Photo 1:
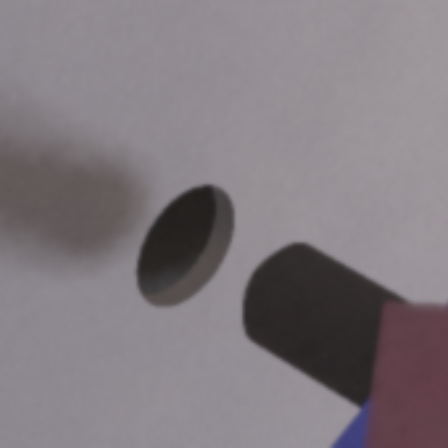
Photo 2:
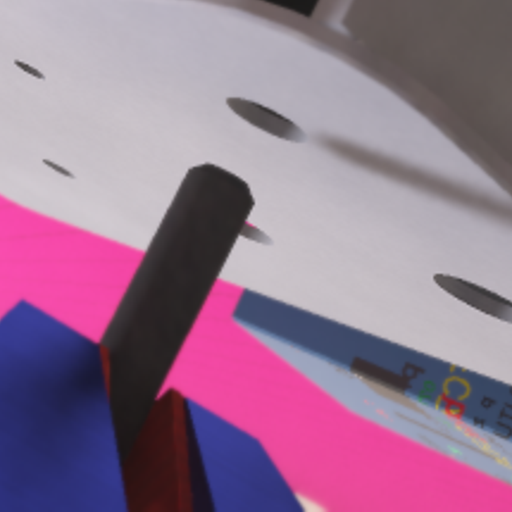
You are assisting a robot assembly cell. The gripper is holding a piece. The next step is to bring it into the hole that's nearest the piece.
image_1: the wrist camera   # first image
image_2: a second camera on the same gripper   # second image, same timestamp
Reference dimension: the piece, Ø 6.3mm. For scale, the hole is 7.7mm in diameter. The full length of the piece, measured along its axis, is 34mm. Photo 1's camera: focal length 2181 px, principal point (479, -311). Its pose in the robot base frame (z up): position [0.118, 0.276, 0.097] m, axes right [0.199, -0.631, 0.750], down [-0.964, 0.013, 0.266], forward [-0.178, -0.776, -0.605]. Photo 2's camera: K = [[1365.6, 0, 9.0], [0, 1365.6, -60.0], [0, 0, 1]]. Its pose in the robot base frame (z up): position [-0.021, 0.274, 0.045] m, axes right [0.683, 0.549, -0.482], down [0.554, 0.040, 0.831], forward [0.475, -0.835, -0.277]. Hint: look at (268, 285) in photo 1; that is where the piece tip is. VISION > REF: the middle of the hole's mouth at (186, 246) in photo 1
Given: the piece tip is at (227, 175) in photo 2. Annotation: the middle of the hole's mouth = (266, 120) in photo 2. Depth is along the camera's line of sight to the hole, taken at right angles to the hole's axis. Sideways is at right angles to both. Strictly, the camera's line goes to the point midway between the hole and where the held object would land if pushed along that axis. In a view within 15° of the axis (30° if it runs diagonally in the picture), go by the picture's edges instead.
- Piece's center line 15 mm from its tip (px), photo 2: (146, 332)
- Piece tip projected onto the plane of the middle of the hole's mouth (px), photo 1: (201, 243)
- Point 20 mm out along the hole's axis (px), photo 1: (435, 403)
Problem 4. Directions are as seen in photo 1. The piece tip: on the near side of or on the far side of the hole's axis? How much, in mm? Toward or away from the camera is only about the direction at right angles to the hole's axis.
1.1 mm to the far side
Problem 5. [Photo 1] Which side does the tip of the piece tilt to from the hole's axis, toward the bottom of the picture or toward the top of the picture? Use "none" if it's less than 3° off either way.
none
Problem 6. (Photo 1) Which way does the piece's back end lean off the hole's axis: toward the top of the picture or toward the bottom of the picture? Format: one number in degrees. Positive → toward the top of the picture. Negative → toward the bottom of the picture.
1
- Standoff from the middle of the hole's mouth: 5.8 mm
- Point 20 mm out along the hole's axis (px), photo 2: (163, 329)
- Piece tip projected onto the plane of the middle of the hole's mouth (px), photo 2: (256, 117)
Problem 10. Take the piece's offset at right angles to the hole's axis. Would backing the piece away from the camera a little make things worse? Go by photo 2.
Yes
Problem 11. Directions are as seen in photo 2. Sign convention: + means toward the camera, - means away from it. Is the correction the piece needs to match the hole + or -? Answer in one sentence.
The correction is +.
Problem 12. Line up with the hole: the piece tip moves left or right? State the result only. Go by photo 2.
Right
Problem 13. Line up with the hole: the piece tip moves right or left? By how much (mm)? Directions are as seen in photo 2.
0.9 mm right
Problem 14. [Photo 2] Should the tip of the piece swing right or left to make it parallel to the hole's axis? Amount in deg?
1° left
